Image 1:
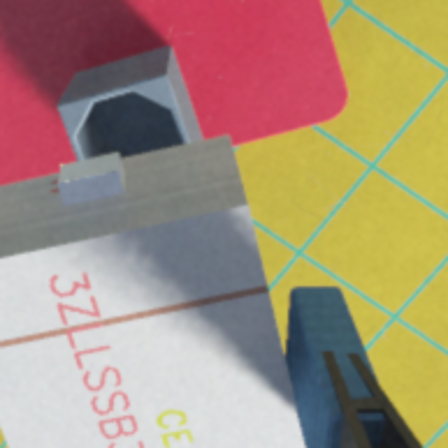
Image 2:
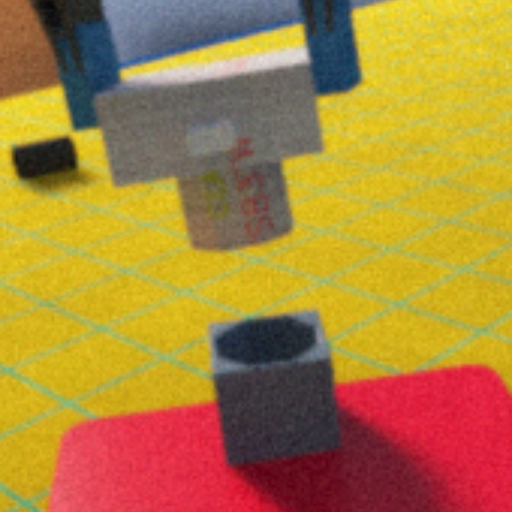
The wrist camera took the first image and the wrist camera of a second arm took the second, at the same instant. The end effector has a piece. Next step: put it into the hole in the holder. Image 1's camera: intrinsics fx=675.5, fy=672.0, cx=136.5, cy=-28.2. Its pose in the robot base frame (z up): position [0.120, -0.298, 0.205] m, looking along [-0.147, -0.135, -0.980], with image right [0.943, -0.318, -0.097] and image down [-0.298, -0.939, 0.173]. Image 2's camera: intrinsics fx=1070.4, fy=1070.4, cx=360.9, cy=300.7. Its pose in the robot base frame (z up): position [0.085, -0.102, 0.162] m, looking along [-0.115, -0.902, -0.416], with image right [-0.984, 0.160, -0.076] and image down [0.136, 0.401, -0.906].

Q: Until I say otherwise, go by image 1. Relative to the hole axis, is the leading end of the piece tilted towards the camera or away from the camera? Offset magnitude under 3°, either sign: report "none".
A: Towards
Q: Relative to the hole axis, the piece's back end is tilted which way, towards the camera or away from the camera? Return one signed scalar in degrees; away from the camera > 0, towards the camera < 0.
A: 5
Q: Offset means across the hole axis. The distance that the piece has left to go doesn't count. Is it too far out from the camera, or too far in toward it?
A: Too far out from the camera, 3 mm.
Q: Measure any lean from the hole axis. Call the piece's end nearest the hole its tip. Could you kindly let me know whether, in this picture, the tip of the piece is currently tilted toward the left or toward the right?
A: The tip is tilted toward the left.
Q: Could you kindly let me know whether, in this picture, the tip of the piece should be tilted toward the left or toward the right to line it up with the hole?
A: The tip should be tilted toward the right.
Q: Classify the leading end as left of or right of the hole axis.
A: Right
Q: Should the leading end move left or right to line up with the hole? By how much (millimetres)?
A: 5 mm left
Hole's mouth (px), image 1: (129, 143)
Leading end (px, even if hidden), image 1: (133, 211)
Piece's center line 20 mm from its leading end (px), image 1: (134, 272)
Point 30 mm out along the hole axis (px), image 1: (115, 198)
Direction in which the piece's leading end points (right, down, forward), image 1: [-0.01, -0.28, 0.96]
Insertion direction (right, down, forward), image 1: [0.10, -0.17, 0.98]
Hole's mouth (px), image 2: (267, 339)
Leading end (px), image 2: (243, 237)
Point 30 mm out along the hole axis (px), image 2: (254, 237)
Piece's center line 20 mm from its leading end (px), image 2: (228, 163)
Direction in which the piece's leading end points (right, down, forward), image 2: [0.16, 0.94, 0.29]
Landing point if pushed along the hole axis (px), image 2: (256, 333)
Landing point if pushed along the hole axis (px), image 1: (144, 156)
